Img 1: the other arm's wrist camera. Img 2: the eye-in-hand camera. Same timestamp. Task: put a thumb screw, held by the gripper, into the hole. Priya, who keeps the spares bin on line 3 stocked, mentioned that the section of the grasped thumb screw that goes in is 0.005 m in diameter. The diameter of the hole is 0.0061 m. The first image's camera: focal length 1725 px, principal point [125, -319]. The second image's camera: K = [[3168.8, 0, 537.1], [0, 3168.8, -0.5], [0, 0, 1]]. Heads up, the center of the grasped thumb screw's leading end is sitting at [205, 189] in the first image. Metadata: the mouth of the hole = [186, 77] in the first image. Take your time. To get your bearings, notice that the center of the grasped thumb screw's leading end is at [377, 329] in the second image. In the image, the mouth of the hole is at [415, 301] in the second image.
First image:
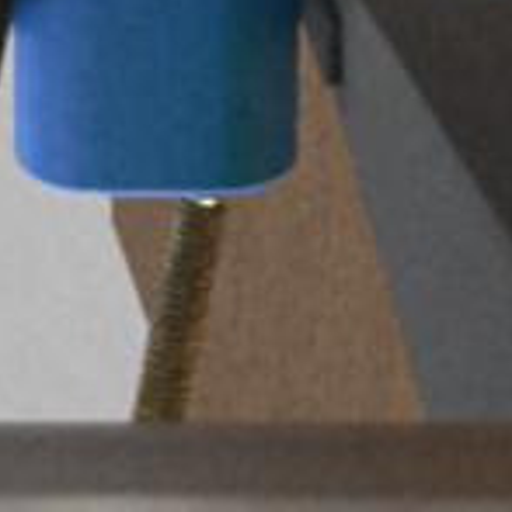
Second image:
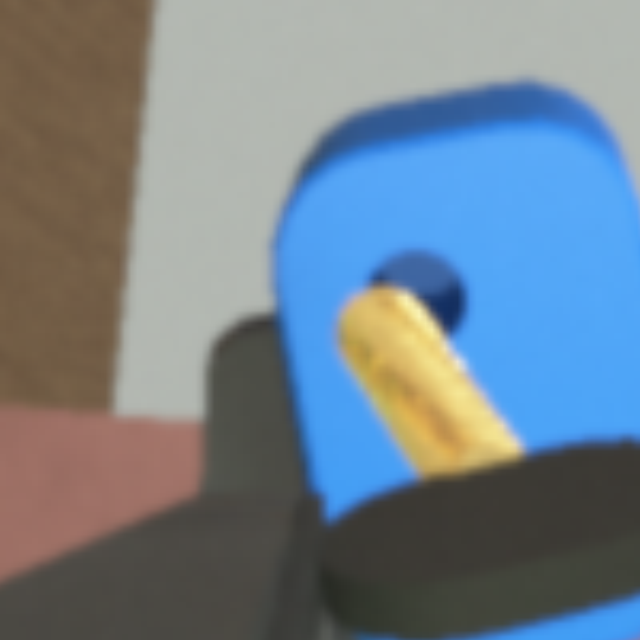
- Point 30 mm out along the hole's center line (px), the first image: [184, 392]
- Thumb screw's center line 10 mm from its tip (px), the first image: [183, 299]
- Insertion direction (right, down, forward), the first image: [0.00, -0.99, -0.17]
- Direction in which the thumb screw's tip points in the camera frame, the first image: [0.20, -0.98, -0.03]
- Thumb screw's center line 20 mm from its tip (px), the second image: [456, 443]
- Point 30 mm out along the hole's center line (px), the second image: [403, 409]
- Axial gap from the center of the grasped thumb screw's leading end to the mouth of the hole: 10.8 mm
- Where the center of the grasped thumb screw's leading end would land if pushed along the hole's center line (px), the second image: [383, 295]
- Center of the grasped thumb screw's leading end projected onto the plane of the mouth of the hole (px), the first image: [206, 74]
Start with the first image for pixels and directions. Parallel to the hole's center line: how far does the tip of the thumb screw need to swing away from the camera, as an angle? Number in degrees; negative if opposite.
-9
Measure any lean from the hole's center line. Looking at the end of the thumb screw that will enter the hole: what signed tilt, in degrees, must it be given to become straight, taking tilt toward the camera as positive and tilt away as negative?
9°
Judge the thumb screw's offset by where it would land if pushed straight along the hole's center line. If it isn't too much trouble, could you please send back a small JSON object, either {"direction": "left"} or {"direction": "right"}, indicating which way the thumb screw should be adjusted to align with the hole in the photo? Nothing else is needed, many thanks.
{"direction": "left"}
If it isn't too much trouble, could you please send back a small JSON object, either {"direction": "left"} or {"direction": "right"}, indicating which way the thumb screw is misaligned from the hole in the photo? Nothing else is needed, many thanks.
{"direction": "right"}
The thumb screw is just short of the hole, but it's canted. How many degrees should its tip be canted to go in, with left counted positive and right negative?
+11°
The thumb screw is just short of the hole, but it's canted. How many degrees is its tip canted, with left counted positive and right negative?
-11°
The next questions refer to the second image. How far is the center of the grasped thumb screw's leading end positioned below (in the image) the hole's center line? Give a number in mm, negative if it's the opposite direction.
-0.4
